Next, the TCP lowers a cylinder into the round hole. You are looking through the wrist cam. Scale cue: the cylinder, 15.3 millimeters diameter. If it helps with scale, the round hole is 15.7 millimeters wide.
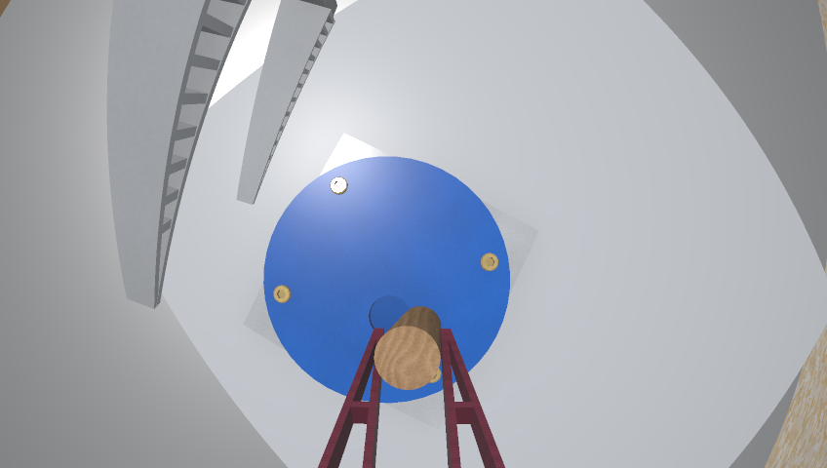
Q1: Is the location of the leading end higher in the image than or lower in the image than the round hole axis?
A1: lower
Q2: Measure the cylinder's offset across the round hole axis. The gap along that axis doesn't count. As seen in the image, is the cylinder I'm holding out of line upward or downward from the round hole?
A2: downward
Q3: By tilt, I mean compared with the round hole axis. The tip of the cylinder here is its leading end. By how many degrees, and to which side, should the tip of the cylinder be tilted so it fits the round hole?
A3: 4° to the left
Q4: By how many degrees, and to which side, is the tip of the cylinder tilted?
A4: 4° to the right
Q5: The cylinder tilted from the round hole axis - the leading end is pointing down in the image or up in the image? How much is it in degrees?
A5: up, 2°
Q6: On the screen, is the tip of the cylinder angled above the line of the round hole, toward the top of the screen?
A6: Yes
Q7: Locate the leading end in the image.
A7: x=420, y=326
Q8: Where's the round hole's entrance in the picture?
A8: x=389, y=316
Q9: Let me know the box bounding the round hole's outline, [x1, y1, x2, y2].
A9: [368, 295, 410, 337]
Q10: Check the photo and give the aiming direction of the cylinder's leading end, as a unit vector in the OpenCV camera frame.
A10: [0.08, 0.08, 0.99]
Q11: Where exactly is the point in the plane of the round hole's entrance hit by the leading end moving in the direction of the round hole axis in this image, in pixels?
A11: x=420, y=326
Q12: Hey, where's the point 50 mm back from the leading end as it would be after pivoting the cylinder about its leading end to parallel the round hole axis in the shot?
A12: x=424, y=347
